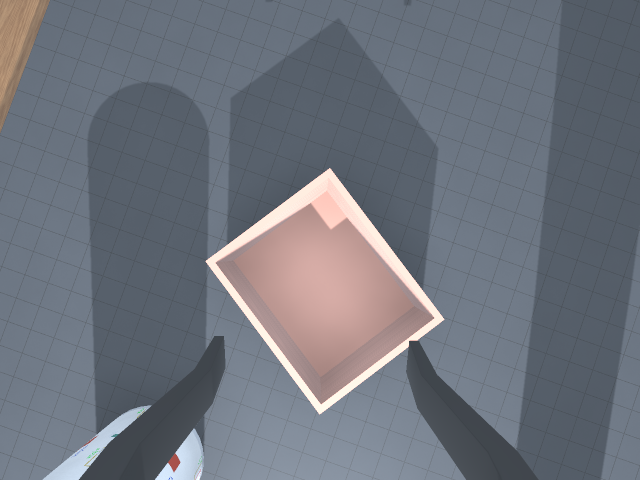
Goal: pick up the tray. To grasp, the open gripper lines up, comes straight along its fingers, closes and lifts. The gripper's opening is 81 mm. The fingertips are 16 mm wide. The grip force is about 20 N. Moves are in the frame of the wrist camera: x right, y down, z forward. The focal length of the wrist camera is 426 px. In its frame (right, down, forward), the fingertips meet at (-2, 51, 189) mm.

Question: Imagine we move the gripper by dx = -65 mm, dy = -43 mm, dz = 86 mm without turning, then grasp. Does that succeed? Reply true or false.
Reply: true

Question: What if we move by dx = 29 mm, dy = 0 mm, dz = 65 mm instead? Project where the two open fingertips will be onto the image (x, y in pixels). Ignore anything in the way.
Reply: (298, 323) and (434, 326)

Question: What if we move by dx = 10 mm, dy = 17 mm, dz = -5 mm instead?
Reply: (245, 393) and (433, 398)

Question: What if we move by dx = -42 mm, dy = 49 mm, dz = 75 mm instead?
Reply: (184, 399) and (315, 402)

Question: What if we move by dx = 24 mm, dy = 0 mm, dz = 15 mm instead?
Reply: (282, 344) and (451, 348)

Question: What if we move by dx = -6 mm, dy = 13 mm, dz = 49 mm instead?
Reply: (233, 352) and (378, 356)

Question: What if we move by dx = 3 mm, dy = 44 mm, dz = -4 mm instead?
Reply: (229, 457) and (416, 461)

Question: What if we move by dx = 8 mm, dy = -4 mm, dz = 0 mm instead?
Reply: (242, 343) and (425, 347)
